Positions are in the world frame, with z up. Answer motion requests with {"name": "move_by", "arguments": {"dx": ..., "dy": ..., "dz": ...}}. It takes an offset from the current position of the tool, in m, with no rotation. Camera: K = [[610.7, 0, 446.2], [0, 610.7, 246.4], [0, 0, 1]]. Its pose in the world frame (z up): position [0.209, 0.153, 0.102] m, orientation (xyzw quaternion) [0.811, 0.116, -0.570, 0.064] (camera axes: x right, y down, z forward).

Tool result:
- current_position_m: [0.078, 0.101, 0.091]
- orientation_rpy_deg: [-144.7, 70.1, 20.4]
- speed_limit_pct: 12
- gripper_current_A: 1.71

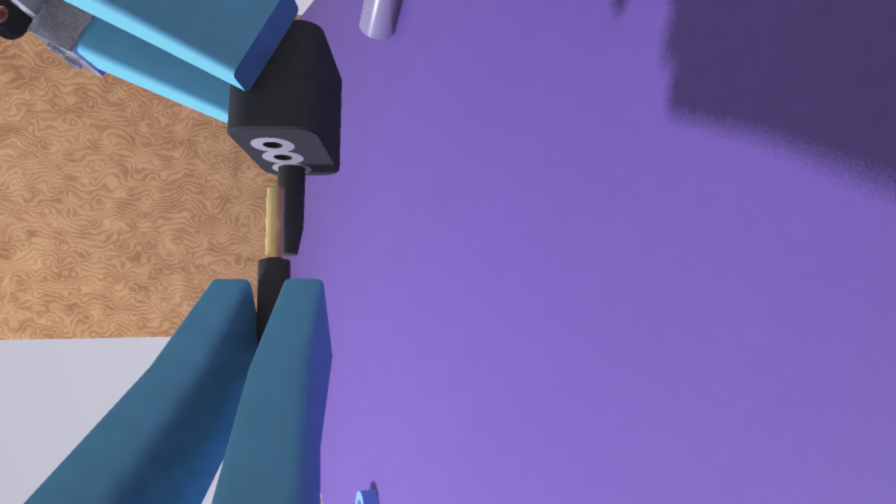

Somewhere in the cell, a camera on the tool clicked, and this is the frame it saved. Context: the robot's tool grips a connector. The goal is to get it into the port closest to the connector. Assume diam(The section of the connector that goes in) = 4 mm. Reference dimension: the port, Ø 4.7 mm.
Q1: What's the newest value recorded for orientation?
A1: [-144.7, 70.1, 20.4]

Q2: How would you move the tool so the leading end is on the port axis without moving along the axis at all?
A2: {"name": "move_by", "arguments": {"dx": 0.001, "dy": 0.001, "dz": 0.001}}
